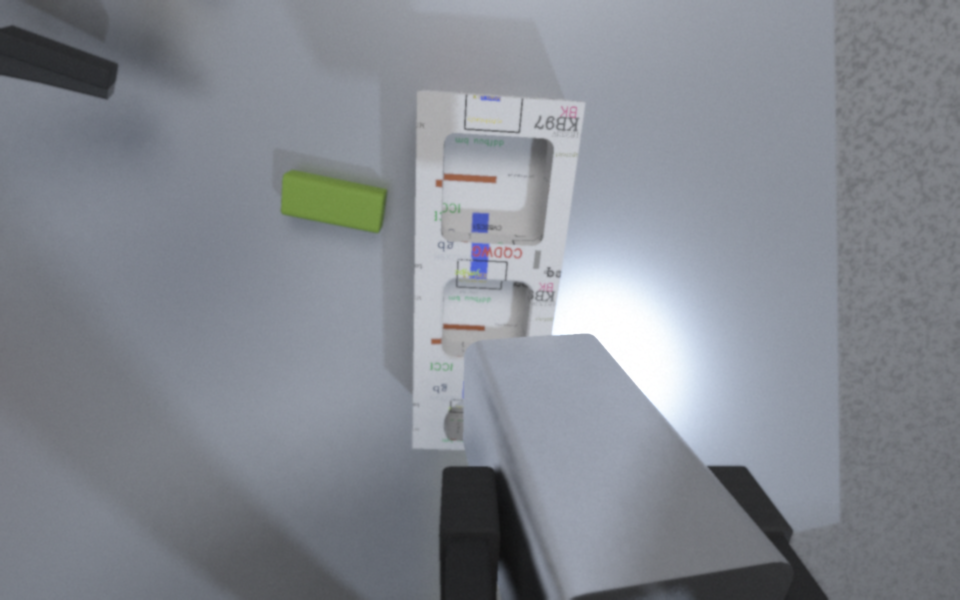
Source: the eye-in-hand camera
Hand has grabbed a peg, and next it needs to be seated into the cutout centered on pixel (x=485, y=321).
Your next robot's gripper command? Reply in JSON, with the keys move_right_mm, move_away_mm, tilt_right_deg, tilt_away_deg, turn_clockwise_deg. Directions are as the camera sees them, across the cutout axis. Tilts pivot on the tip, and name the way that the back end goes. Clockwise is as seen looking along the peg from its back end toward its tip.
{"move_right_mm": -11.1, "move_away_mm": 20.1, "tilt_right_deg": -9, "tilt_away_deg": -3, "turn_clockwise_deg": 3}
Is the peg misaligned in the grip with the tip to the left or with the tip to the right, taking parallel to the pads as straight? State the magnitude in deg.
left, 9°
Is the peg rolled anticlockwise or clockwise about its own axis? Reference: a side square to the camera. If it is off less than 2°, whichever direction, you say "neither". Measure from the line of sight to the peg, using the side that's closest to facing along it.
clockwise
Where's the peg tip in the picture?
(529, 395)
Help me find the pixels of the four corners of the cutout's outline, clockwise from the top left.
(443, 278), (533, 283), (523, 360), (440, 357)
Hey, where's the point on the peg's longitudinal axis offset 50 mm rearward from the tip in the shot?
(608, 556)
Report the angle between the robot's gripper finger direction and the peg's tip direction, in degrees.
9°
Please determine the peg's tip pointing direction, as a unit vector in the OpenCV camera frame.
[-0.18, -0.43, 0.89]
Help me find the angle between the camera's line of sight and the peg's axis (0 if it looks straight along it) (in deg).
39°
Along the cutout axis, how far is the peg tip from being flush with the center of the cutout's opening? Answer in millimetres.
91.4 mm
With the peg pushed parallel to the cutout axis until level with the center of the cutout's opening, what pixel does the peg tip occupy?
(504, 276)
